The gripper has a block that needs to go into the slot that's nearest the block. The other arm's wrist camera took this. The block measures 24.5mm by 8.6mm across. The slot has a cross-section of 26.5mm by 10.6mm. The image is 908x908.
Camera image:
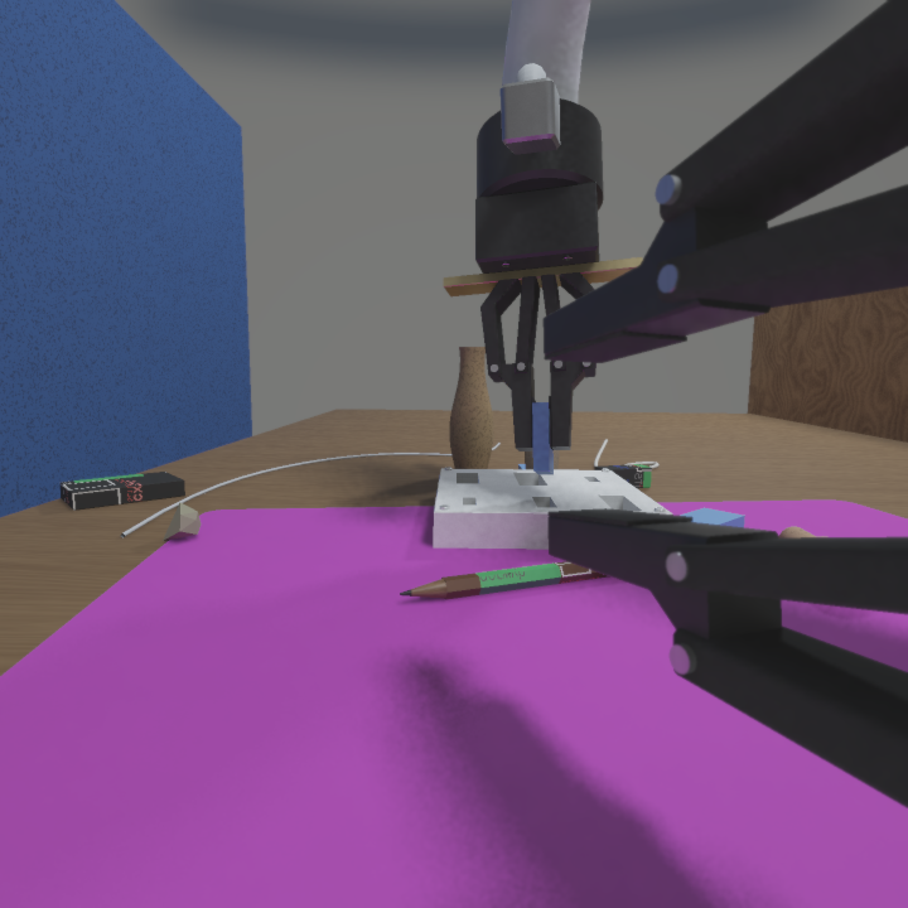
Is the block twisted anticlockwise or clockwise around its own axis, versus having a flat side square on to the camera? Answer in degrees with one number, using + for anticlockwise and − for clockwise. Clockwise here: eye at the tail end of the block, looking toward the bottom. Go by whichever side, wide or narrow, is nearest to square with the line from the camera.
-6
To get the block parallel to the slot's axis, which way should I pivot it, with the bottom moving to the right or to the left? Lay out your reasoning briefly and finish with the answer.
Bottom at (543, 473)
30 mm back along its center line: (542, 419)
If it were straight, that would be at (545, 419)
The difference has a component of 2.4 px to the left
At about 1.82 px/mm, that's 2.4 / 1.82 = 1.3 mm
Its tail end leans asin(1.3 / 30) = 2° that way, so its bottom points to the right
Answer: left
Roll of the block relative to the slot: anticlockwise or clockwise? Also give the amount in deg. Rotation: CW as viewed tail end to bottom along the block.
clockwise, 14 degrees
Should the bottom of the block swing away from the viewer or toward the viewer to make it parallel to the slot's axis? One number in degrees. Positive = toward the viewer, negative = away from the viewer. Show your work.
If it were straight, the block would be seen about 80° from end-on
It's seen about 95° from end-on
Its tail end leans 95 - 80 = 15° away from the viewer, so its bottom points toward the viewer
Answer: -15
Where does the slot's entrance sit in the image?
(544, 501)
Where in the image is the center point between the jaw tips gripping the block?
(543, 449)
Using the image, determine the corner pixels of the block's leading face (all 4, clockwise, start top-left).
(533, 471), (549, 470), (553, 474), (538, 474)
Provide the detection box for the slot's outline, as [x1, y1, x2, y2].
[531, 496, 557, 507]
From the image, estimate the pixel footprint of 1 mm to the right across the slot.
1.8
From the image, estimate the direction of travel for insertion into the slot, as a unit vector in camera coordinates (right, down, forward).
[-0.01, 0.99, 0.13]
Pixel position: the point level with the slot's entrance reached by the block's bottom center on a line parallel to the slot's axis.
(543, 499)
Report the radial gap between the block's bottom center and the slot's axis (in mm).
4.9 mm
